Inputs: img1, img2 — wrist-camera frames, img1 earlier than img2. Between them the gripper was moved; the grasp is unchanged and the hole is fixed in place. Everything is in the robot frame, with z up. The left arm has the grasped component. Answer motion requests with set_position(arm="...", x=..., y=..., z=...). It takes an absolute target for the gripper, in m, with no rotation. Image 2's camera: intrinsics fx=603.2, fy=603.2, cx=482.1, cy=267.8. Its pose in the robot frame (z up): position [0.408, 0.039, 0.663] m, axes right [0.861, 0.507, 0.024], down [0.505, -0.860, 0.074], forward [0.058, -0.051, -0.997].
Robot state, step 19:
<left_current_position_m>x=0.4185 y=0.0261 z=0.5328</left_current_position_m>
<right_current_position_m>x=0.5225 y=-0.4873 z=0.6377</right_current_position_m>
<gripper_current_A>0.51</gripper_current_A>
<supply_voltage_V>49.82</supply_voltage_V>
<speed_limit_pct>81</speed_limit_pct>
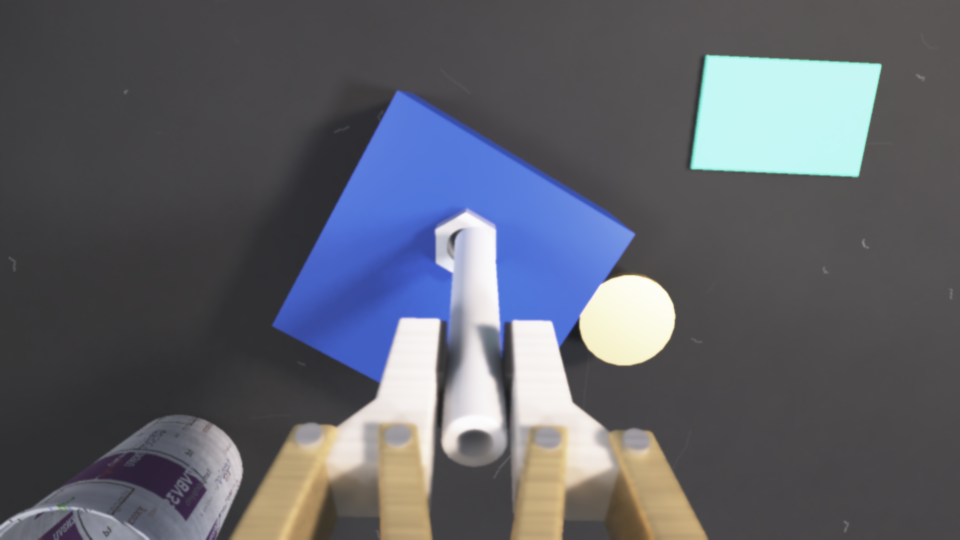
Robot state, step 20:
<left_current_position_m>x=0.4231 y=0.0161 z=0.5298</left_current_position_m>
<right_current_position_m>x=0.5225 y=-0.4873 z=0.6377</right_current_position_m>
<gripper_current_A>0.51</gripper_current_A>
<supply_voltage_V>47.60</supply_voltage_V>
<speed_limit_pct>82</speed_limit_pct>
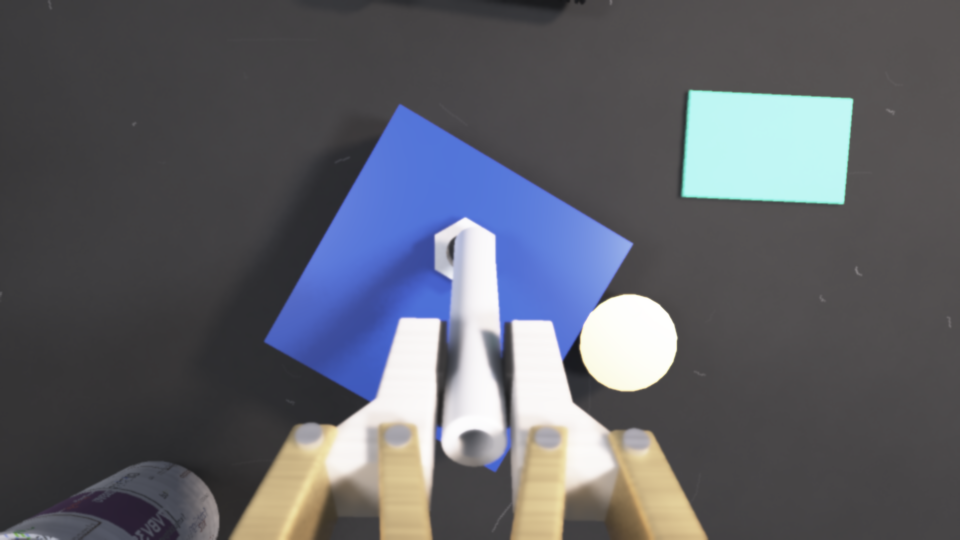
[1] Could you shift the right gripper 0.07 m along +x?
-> set_position(arm="right", x=0.5925, y=-0.4873, z=0.6377)
